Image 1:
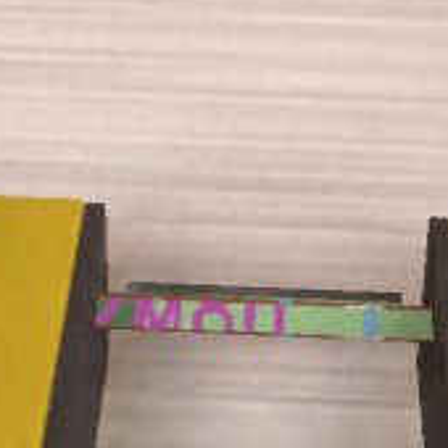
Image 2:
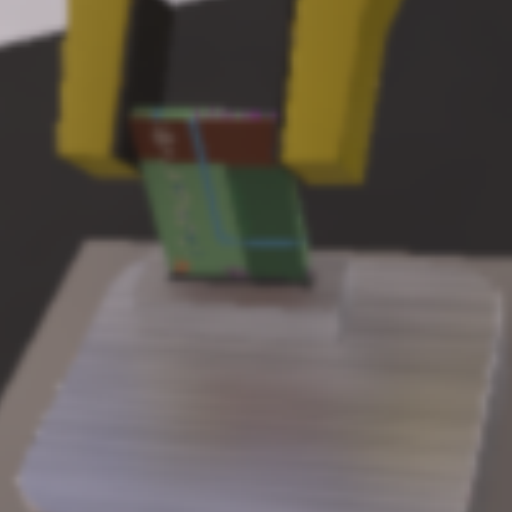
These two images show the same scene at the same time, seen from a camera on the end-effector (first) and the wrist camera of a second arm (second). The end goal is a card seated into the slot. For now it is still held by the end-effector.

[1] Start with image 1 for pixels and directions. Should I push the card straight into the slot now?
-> Yes. It's lined up and straight, so guide it straight in.
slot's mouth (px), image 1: (263, 308)
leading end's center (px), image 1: (263, 310)
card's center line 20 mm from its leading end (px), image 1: (263, 314)
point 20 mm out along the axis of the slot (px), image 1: (263, 312)
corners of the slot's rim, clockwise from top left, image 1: (127, 281), (402, 293), (402, 335), (124, 323)
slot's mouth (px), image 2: (240, 277)
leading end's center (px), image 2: (239, 271)
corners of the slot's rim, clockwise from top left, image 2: (171, 267), (316, 274), (312, 288), (165, 280)
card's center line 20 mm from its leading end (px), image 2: (218, 176)
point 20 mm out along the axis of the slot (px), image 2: (219, 182)
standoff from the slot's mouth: 1 mm
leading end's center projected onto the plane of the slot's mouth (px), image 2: (241, 277)
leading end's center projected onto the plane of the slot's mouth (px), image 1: (263, 310)
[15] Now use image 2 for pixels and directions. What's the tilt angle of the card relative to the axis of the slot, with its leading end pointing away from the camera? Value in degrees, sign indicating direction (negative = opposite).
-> 0.0
